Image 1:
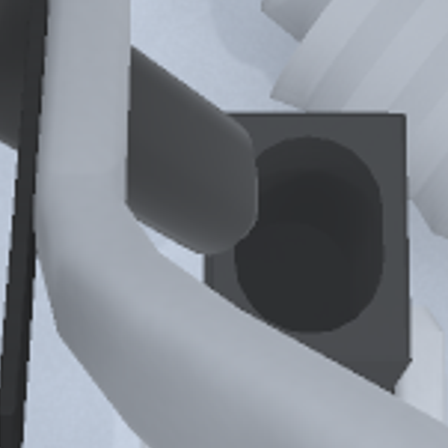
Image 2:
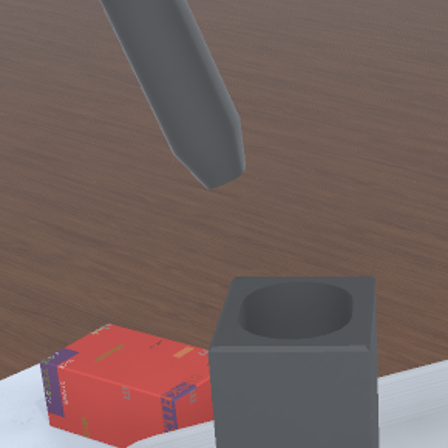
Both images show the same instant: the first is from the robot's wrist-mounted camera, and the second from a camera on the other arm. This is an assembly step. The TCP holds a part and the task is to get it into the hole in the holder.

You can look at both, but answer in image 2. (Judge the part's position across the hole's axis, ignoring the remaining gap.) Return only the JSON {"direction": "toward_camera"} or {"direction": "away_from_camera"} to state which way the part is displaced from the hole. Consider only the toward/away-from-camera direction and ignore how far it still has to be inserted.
{"direction": "away_from_camera"}
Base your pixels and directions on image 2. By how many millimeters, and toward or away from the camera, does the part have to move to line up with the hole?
1 mm toward the camera.
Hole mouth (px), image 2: [296, 309]
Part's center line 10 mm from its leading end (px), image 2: [176, 71]
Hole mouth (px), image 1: [308, 233]
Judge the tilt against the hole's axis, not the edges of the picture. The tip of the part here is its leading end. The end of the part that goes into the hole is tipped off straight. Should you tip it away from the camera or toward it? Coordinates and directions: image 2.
away
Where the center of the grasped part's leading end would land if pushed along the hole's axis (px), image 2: [236, 308]
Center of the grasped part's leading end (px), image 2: [226, 177]
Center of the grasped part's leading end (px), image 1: [232, 198]
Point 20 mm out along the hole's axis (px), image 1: [323, 180]
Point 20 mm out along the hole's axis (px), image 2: [285, 95]
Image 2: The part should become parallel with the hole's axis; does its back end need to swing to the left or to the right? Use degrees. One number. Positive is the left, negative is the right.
-21
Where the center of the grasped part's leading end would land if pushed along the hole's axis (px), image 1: [229, 230]
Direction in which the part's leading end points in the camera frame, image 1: [0.35, 0.38, 0.86]
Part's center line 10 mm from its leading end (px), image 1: [177, 162]
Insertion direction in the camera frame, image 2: [0.00, 0.89, 0.46]
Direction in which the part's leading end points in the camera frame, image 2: [0.37, 0.85, 0.38]
